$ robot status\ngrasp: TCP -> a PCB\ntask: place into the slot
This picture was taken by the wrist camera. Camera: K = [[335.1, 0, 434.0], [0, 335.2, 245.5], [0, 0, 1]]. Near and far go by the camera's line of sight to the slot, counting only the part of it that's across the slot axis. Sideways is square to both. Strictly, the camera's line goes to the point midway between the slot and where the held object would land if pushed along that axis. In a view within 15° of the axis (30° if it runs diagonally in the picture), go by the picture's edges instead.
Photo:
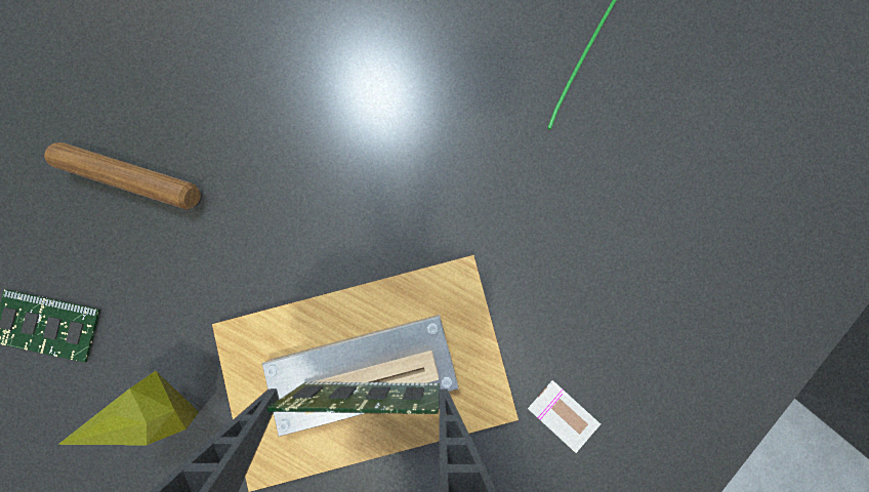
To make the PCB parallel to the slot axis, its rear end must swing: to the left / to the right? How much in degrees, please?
Right, 3°
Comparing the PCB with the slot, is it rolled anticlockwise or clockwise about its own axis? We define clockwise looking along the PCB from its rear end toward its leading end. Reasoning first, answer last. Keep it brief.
Across its leading end, its midline runs from (307, 383) to (437, 384)
Matched to the slot, that would run from (308, 400) to (435, 367)
So it's rolled about 15° clockwise
Final answer: Clockwise
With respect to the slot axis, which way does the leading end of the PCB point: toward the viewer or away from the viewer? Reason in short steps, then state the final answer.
Leading end at (372, 384)
30 mm back along its center line: (353, 408)
If it were straight, that would be at (355, 413)
The difference has a component of 3.4 px toward the viewer
At about 2.9 px/mm, that's 3.4 / 2.9 = 1.2 mm
Its rear end leans asin(1.2 / 30) = 2° that way, so its leading end points away from the viewer
Final answer: Away
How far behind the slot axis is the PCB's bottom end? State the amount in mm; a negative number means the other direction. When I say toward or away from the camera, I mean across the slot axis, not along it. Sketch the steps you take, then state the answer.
Leading end at (372, 384), slot at (368, 384)
Gap along the axis ≈ 29.0 mm
Pushed straight in, it lands at (383, 364)
Its miss has a component of 23.8 px toward the viewer
Scale that way ≈ 1.93 px/mm
Offset = 23.8 / 1.93 = 12.3 mm
Final answer: -12.3
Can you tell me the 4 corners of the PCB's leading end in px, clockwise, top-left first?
(307, 381), (437, 383), (437, 386), (307, 385)
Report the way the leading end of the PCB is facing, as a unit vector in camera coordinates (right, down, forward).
[0.04, 0.12, 0.99]
